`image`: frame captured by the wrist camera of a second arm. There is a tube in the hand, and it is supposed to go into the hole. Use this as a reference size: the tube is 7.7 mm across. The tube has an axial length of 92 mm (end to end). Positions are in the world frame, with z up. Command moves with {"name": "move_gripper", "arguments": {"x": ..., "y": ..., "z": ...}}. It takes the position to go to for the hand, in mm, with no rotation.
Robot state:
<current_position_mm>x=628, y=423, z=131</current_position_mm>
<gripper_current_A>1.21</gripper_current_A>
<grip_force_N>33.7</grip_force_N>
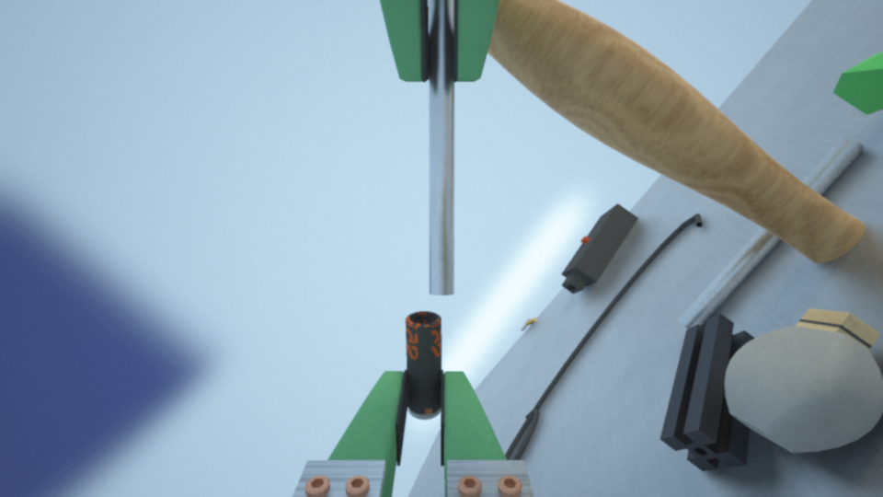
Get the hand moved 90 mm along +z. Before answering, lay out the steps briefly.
Now at x=628, y=423, z=131
Move by x=0, y=0, z=90
x: 628 + 0 = 628
y: 423 + 0 = 423
z: 131 + 90 = 221
Answer: {"name": "move_gripper", "arguments": {"x": 628, "y": 423, "z": 221}}
